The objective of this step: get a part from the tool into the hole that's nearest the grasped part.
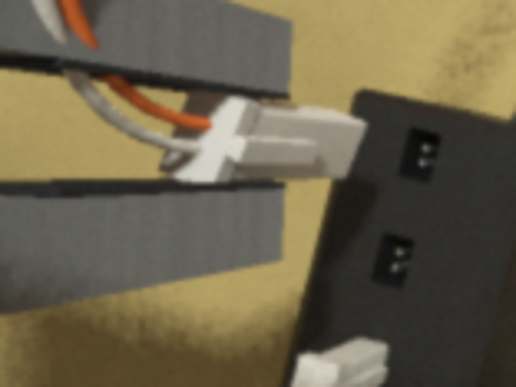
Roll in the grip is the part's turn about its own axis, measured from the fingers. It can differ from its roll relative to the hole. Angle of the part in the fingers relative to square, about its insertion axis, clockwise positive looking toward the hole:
+19.0°

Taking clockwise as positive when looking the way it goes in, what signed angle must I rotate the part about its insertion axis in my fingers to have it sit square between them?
-19.0°

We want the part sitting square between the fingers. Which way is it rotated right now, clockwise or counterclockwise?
Right now it's rotated clockwise, by 19.0°.

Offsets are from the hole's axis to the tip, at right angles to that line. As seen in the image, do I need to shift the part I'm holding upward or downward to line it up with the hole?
downward

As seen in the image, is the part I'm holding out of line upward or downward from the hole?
upward

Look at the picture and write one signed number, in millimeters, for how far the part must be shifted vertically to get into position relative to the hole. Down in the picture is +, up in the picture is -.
+1.0 mm

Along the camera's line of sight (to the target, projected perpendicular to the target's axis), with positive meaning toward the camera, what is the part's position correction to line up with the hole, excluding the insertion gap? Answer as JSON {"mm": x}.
{"mm": 1.4}

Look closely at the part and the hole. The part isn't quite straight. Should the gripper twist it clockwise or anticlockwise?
anticlockwise

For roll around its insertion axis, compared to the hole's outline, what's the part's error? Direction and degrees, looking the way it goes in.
Clockwise 7.7°

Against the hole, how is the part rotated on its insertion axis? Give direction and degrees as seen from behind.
Clockwise 7.7°
